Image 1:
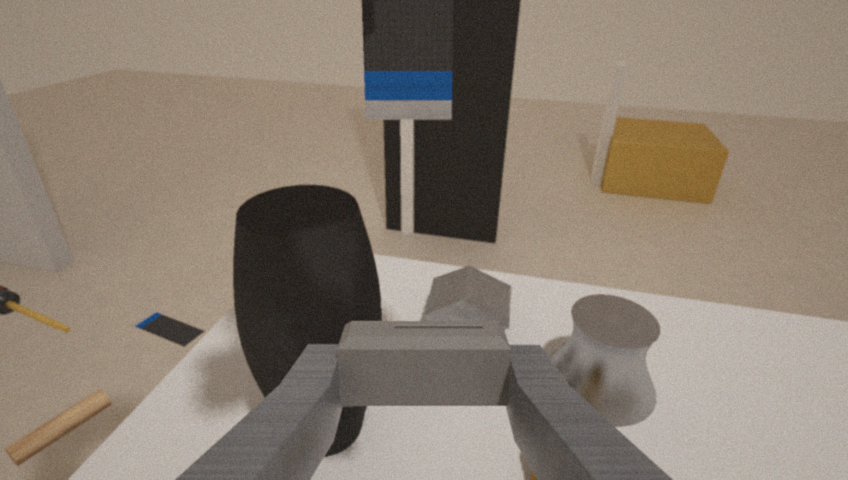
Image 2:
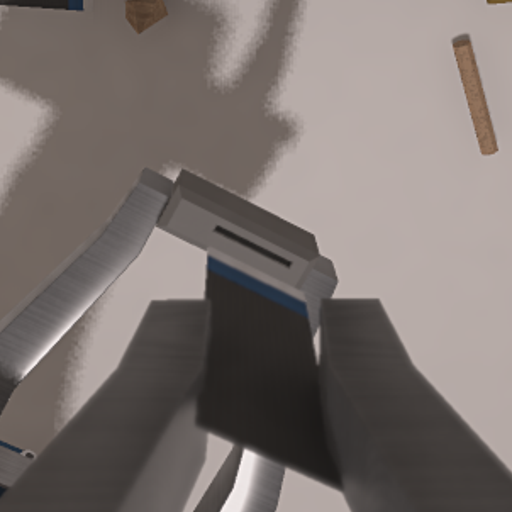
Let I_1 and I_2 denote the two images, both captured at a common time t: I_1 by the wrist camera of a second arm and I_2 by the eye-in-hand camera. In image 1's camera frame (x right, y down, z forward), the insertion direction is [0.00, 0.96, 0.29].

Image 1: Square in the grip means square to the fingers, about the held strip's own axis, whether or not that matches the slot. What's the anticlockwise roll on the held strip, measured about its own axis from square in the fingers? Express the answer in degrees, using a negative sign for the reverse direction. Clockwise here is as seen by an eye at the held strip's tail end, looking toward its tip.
-29
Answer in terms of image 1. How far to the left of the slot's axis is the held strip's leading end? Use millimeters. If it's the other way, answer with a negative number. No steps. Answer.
6.6
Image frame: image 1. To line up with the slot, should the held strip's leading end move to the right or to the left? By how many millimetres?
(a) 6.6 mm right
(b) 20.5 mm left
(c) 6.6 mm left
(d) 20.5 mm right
a
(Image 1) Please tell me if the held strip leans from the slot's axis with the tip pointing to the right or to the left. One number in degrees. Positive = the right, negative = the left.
0
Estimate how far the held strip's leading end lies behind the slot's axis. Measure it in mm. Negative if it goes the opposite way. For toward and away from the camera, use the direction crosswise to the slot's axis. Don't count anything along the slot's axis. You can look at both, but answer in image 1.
10.6
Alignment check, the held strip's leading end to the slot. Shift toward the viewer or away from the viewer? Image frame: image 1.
Toward
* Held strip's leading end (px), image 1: (408, 119)
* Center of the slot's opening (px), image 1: (438, 326)
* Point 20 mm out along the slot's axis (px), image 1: (439, 241)
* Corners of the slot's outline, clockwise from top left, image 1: (394, 324), (481, 324), (482, 327), (394, 327)
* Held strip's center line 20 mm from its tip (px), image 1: (407, 19)
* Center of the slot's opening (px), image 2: (253, 246)
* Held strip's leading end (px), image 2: (256, 270)
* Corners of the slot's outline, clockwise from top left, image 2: (216, 225), (292, 262), (289, 267), (213, 230)
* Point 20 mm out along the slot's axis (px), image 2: (256, 281)
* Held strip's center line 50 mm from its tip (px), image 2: (269, 439)
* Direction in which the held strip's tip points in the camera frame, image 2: [-0.05, -0.23, 0.97]
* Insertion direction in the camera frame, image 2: [-0.05, -0.23, 0.97]
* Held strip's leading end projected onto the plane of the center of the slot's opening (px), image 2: (250, 194)
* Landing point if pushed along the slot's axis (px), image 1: (410, 306)
